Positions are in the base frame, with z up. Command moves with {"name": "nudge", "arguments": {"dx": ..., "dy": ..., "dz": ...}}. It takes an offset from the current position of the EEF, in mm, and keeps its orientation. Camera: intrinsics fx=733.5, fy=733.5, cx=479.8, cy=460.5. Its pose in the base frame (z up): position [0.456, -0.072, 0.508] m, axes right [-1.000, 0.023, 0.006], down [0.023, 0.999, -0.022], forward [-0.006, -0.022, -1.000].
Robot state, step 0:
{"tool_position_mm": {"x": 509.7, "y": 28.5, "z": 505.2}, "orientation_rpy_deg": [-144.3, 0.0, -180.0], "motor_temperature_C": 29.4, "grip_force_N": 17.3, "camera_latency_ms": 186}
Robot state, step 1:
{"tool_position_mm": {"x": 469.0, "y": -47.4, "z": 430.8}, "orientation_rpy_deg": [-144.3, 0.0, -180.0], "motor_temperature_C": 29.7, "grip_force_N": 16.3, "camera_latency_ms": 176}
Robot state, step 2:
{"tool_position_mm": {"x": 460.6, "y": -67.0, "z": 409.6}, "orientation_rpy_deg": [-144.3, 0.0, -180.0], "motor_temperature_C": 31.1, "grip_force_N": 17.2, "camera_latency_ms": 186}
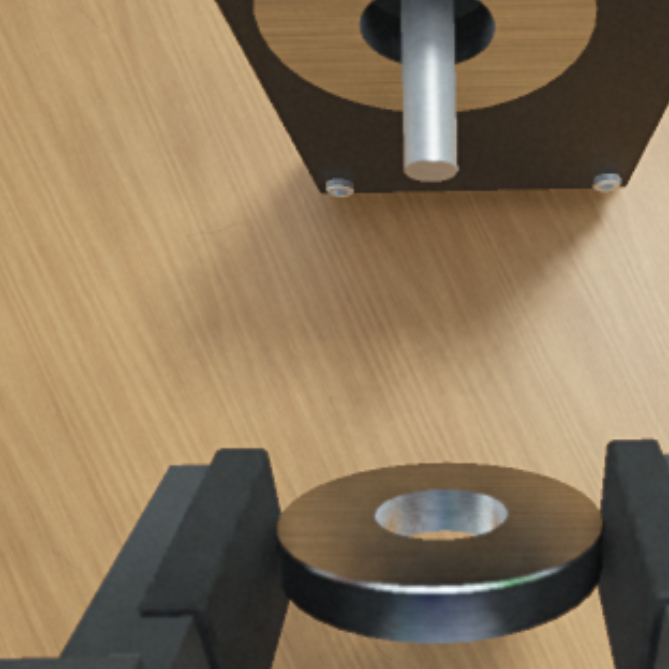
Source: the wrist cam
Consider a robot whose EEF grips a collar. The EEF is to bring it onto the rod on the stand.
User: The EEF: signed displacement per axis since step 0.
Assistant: {"x": -49.1, "y": -95.5, "z": -95.6}
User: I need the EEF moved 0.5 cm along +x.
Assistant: {"name": "nudge", "arguments": {"dx": 5.0, "dy": 0.0, "dz": 0.0}}
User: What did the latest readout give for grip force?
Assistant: 17.2 N
